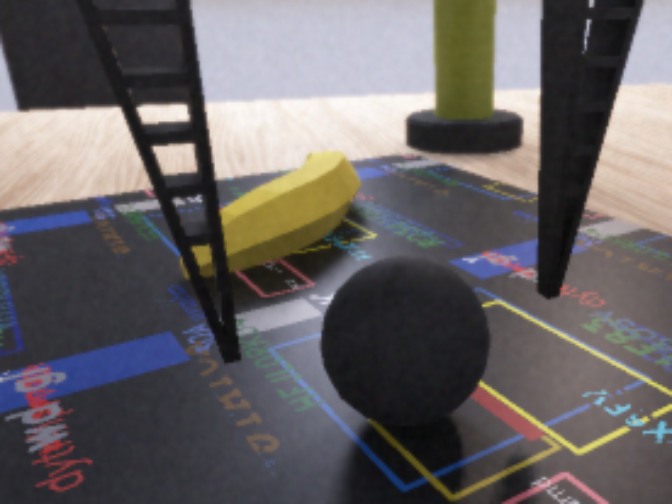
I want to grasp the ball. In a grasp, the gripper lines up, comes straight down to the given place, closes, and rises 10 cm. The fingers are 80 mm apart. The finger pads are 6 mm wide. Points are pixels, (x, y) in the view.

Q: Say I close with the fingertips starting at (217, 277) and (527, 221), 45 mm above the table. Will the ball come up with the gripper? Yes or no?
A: No
